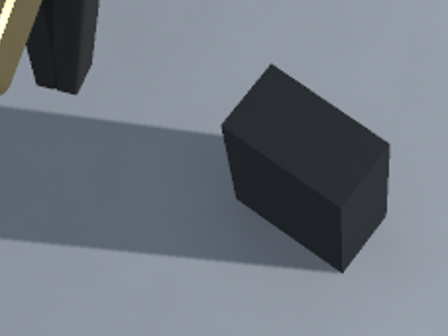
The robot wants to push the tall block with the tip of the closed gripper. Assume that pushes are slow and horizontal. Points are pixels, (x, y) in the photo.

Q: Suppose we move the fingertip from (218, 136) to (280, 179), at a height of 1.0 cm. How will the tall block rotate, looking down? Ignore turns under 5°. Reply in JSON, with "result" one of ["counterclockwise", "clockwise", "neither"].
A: {"result": "neither"}
